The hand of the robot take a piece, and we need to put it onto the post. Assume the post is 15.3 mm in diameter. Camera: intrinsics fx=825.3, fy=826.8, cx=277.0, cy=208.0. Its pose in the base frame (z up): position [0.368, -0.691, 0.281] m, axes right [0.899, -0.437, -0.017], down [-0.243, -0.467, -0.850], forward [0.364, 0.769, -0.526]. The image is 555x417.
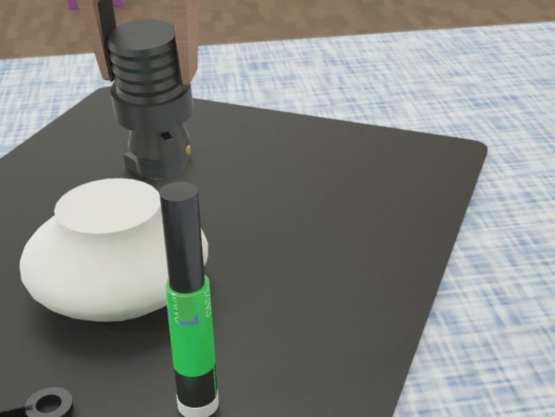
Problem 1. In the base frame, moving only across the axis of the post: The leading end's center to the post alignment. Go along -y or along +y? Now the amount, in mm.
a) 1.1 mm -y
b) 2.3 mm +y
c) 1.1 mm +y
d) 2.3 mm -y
d
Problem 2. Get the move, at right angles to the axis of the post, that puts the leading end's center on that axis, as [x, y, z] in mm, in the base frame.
[4.7, -2.3, 0.0]
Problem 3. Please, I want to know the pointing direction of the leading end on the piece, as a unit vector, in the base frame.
[0.07, 0.10, -0.99]
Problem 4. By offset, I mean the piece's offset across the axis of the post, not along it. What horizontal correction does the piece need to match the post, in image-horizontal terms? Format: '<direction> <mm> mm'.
right 5.2 mm
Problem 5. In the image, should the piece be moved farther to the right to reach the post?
Yes
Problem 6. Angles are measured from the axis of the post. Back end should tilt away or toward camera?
away
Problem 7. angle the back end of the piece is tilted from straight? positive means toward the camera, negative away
+7°
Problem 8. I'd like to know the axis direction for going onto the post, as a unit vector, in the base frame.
[0.00, 0.00, -1.00]
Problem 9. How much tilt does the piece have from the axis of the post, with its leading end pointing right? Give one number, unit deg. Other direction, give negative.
+2
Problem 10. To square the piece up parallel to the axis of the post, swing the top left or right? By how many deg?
2° right
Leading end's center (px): (162, 164)
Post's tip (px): (178, 191)
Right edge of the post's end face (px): (197, 189)
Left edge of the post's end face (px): (159, 193)
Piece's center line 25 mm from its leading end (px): (154, 109)
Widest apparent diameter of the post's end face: 39 px
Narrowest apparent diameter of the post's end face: 19 px
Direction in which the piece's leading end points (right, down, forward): [0.04, 0.78, 0.63]
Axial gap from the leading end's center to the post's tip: 12.0 mm
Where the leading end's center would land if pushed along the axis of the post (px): (165, 191)
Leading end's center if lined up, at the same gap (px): (176, 164)
